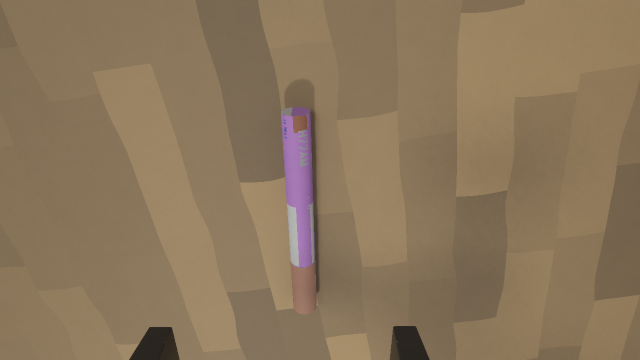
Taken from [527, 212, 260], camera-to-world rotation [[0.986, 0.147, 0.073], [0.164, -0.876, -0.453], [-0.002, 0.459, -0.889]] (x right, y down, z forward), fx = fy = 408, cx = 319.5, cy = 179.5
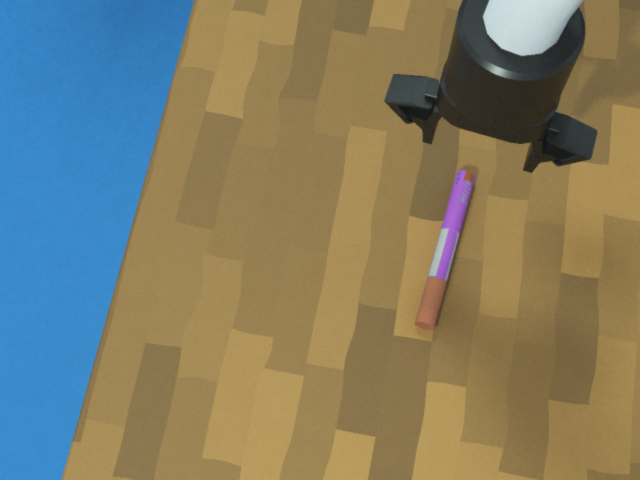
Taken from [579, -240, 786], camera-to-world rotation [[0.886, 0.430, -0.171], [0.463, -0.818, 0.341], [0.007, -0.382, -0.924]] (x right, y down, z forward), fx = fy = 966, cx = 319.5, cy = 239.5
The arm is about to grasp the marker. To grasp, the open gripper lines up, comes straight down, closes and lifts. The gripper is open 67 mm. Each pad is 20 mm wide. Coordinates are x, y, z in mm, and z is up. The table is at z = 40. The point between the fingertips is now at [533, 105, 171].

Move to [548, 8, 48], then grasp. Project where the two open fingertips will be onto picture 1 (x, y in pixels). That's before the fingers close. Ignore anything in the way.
[253, 302] and [350, 301]

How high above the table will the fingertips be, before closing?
8 mm

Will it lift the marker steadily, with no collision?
Yes

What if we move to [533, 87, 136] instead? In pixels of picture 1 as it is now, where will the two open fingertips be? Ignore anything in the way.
[203, 310] and [366, 310]

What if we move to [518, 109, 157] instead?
[146, 302] and [344, 301]

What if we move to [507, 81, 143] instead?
[132, 326] and [300, 325]

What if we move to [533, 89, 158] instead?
[188, 353] and [374, 352]

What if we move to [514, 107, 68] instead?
[201, 183] and [326, 182]
